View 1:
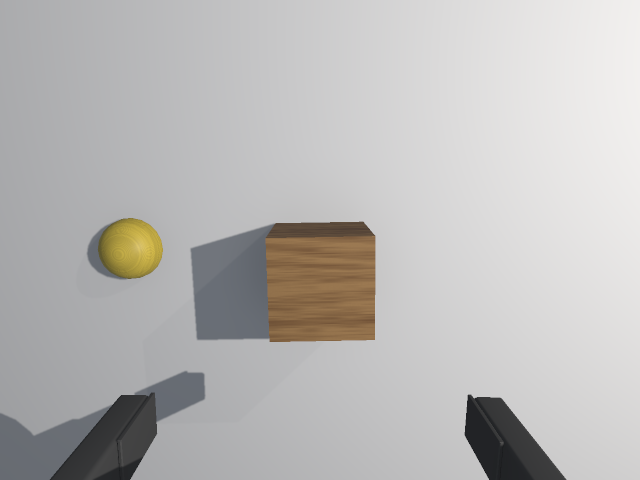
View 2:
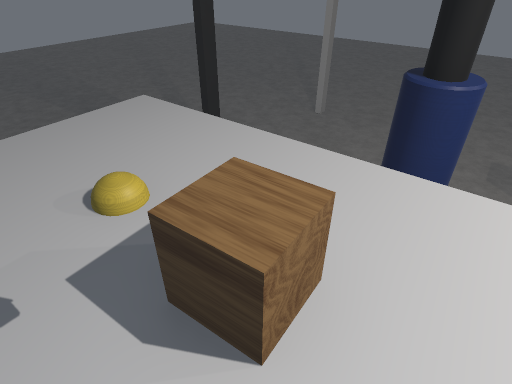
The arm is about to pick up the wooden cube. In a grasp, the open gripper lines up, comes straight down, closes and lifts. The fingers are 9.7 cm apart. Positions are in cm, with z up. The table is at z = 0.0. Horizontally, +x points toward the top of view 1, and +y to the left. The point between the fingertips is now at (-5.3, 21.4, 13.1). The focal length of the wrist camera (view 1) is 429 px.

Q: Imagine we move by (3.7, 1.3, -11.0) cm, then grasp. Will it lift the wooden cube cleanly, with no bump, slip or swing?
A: Yes

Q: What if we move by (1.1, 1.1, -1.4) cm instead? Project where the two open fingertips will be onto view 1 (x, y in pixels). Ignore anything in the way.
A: (138, 359) and (422, 362)

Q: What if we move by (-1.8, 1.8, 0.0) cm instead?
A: (104, 463) and (407, 464)

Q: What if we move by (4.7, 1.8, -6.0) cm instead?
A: (158, 232) and (383, 235)
